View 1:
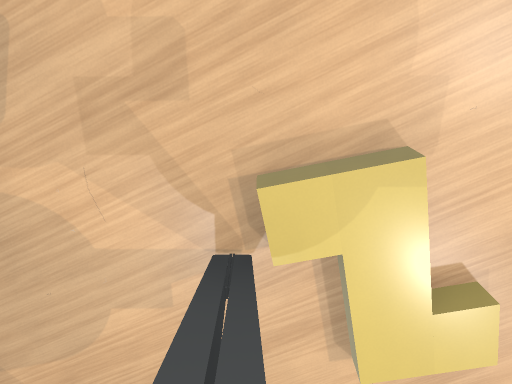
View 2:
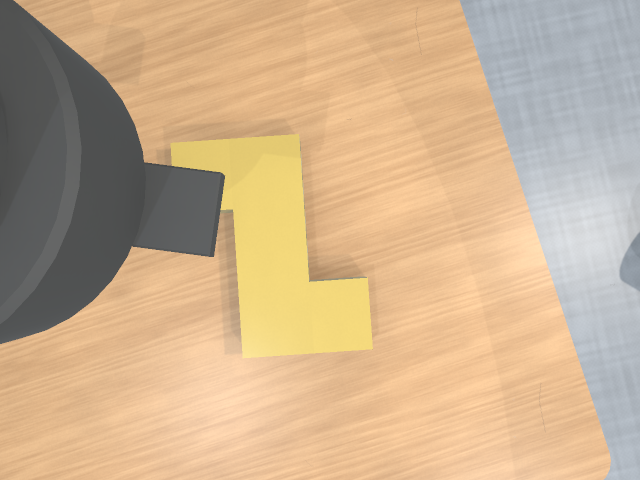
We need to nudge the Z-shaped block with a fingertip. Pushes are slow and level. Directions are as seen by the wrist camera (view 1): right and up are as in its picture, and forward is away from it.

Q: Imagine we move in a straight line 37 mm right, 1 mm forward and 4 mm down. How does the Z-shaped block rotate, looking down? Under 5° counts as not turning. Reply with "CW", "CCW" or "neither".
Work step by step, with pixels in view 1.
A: The push goes from (232, 258) to (327, 267).
In view 1, it goes mostly right.
The center of mass is at (382, 274). Projected to the push's height, it's at (379, 270).
The push's line passes through the center of mass.
Pushing right, through the center of mass, slides it with almost no turn.
Answer: neither

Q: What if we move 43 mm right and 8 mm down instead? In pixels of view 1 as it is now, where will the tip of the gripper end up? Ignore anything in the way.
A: (345, 280)
